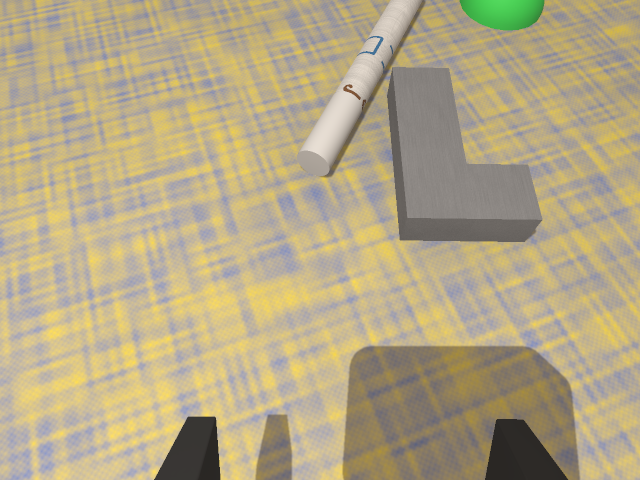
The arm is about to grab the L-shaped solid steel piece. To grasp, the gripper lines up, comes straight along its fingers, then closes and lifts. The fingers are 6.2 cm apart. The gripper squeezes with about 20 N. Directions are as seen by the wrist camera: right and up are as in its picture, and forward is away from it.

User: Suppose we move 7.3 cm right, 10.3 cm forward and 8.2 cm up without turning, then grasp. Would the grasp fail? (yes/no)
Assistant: yes
